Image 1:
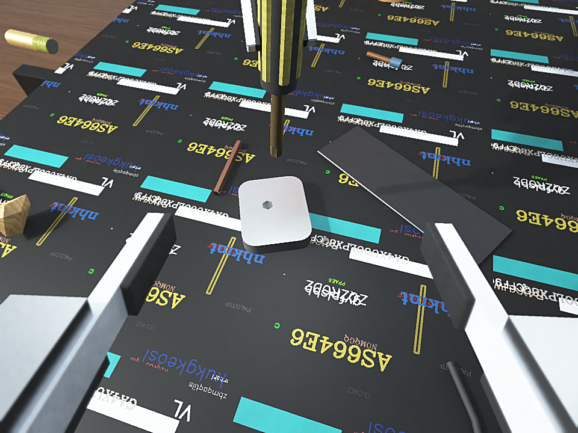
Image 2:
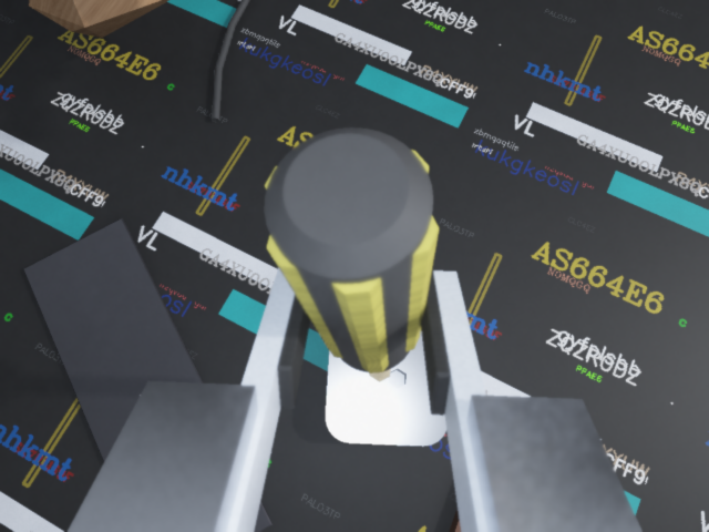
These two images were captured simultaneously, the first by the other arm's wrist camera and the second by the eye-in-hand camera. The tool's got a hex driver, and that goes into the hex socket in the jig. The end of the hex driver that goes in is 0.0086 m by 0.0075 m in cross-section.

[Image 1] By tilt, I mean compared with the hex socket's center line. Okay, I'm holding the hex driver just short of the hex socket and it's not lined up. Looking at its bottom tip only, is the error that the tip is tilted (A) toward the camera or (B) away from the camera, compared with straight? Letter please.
B
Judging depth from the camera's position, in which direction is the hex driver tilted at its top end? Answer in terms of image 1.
Toward the camera's position
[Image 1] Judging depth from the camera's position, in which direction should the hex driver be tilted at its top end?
Away from the camera's position
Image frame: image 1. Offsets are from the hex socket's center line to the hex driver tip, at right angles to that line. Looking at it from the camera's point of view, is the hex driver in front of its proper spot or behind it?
behind
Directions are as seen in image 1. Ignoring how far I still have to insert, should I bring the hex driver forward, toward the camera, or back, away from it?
I should bring it forward.
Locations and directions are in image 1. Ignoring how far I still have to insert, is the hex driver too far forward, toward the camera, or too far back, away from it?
It's too far back.
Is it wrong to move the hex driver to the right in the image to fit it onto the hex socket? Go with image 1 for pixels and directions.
Yes
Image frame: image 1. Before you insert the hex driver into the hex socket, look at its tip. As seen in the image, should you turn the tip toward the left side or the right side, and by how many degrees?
The right side, 4 degrees
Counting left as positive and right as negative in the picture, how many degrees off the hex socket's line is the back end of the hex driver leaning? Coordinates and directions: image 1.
-4°
